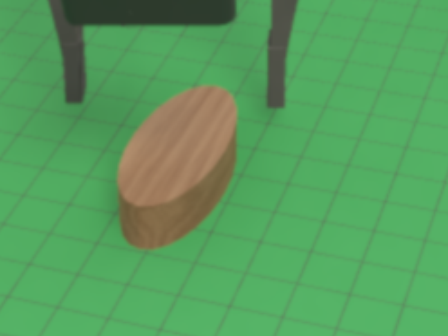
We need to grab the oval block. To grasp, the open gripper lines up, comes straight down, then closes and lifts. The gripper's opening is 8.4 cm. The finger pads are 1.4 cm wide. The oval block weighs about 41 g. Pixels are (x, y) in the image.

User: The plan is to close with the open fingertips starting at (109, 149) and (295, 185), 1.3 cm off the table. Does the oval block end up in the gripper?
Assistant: Yes
